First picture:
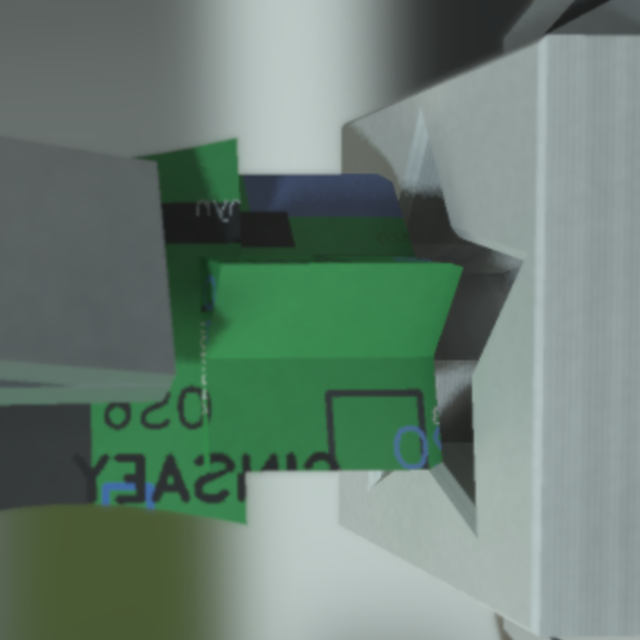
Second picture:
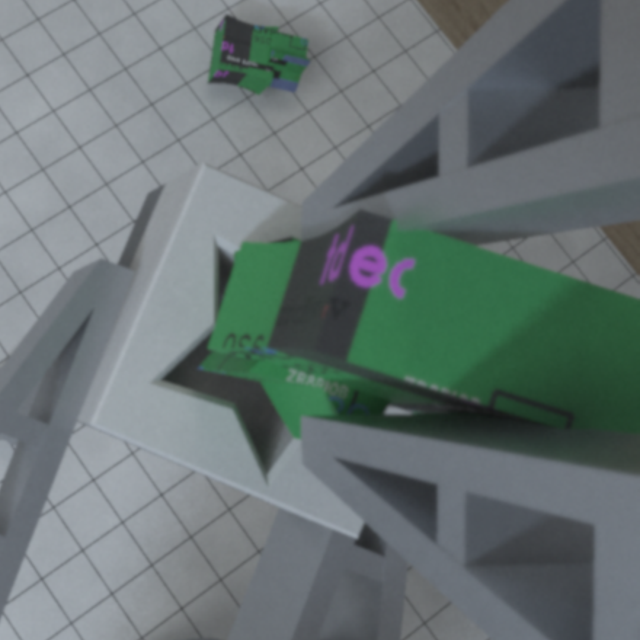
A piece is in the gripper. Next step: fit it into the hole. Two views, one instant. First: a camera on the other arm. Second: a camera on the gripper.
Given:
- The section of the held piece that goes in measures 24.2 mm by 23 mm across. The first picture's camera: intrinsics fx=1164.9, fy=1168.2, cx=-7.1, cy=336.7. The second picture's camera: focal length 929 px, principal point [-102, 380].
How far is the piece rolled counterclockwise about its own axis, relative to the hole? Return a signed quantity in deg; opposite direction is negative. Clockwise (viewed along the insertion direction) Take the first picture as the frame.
5.8
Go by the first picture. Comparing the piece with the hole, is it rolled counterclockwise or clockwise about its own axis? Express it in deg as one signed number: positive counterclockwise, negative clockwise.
5.8
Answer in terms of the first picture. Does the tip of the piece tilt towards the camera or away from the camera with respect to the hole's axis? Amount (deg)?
Away, 0.4°
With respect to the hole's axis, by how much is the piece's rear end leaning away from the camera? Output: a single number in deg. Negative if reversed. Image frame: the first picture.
-0.4
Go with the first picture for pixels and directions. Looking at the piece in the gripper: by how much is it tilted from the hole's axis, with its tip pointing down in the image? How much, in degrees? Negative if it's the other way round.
-0.2
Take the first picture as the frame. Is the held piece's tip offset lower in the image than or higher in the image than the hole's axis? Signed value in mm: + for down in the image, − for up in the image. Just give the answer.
0
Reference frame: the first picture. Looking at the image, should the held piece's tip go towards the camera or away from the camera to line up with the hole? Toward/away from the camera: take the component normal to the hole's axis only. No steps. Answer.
Towards
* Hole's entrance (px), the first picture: [418, 331]
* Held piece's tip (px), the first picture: [397, 334]
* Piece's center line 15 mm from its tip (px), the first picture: [209, 335]
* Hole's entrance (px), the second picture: [282, 352]
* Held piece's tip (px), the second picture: [290, 334]
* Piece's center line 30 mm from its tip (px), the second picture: [435, 332]
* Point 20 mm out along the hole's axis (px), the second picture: [368, 353]
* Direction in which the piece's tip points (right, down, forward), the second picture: [-0.02, -0.04, 1.00]
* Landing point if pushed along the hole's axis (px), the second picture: [287, 335]
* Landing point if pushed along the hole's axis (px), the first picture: [406, 334]
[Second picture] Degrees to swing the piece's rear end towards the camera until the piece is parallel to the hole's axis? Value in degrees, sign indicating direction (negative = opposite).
-0.3
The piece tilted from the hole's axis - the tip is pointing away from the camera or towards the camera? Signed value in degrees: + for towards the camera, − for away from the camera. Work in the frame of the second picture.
-0.3
